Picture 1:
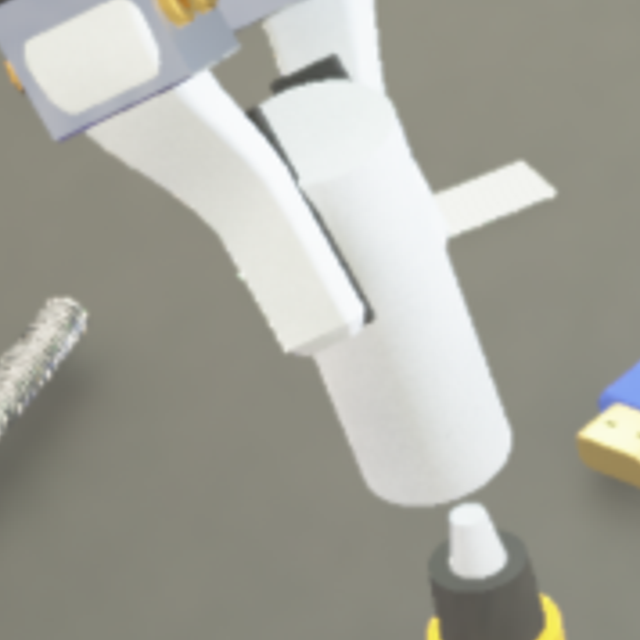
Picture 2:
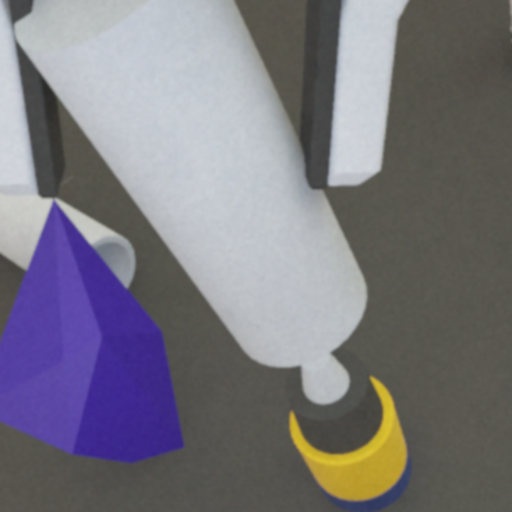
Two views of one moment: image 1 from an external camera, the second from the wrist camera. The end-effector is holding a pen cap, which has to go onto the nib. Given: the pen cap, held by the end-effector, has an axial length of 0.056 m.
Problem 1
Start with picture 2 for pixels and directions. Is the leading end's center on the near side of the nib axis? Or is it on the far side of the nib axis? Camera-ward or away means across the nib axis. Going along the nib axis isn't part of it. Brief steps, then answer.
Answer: Picture 2: leading end at (299, 309), nib at (315, 358)
Picture 1: leading end at (437, 454), nib at (467, 514)
Let g be the gap along the axis, d the offset away from picture 2's camera, and s the offset to the right in picture 2
s ≈ 0.8 mm
In picture 2 it looks 7.7 mm out along the axis: 0.55 g + 0.84 d = 7.7
In picture 1 it looks 9.1 mm out along the axis: 0.79 g + 0.07 d + 0.6 s = 9.1
Solving: g = 10.7 mm, d = 2.1 mm
=> far side

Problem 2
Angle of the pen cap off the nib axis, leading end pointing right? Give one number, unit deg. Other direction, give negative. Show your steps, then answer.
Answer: Leading end at (299, 309)
50 mm back along its center line: (133, 30)
If it were straight, that would be at (181, 33)
The difference has a component of 43.0 px left
At about 9.89 px/mm, that's 43.0 / 9.89 = 4.3 mm
Its top leans asin(4.3 / 50) = 5° that way, so its leading end points right
=> 5

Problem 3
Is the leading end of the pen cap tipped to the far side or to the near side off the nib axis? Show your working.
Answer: If it were straight, the pen cap would be seen about 37° from end-on
It's seen about 43° from end-on
Its top leans 43 - 37 = 6° to the far side, so its leading end points to the near side
=> near side
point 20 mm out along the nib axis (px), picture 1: (442, 401)
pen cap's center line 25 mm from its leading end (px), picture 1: (385, 319)
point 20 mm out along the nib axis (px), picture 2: (283, 287)
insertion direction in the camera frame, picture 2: [0.34, 0.44, 0.83]
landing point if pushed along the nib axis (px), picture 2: (315, 345)
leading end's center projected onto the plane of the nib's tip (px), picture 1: (451, 513)
